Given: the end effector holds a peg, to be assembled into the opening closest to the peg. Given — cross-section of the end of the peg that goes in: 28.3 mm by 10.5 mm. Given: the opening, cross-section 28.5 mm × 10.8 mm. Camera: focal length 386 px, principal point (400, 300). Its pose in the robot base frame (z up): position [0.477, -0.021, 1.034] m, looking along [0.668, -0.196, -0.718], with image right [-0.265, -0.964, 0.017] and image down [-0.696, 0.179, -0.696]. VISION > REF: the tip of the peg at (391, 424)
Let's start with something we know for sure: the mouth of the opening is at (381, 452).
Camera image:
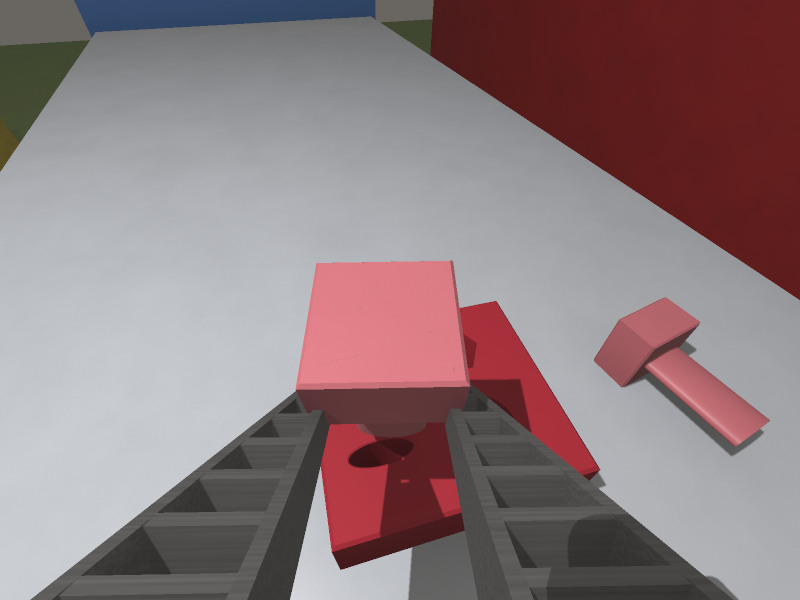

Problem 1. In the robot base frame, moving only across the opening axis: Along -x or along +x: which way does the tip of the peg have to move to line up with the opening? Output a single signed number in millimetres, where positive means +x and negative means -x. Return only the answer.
-3.1
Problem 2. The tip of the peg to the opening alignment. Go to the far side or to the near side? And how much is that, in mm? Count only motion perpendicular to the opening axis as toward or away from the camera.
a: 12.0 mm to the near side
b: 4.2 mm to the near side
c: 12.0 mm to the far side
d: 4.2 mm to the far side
b
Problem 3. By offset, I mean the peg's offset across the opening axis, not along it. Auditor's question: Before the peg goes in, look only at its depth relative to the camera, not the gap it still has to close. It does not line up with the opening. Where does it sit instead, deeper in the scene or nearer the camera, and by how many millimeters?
Deeper in the scene, 4.2 mm
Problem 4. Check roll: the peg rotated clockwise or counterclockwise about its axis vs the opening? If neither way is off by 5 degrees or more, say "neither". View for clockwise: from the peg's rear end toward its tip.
Clockwise
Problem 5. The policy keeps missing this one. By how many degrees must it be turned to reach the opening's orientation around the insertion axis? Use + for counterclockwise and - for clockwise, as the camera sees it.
14.4°
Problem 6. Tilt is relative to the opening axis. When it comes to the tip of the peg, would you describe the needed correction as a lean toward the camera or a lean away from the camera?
Toward
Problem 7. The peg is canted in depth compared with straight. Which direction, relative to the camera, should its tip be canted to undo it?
Toward the camera
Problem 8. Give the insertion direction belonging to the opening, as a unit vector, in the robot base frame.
[0.00, 0.00, -1.00]
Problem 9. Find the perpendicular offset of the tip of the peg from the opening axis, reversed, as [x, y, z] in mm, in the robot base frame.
[-3.1, 5.5, 0.0]
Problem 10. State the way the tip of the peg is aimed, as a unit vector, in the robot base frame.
[0.09, -0.05, -0.99]
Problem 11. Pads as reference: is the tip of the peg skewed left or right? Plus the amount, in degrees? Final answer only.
1.2 degrees right
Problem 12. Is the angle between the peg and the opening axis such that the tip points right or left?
Right
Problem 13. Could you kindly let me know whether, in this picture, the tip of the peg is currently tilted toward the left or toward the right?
The tip is tilted toward the right.
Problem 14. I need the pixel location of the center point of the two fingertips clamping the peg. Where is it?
(388, 370)
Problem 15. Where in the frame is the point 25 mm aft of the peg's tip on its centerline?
(389, 398)
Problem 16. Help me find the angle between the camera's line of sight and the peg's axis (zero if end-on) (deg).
20.7
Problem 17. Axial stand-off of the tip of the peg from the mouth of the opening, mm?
16.9 mm
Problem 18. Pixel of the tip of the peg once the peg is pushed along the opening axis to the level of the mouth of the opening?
(391, 442)
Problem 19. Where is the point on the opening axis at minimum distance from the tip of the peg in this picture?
(380, 434)
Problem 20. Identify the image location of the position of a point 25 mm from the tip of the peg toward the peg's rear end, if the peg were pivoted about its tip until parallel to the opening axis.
(391, 392)
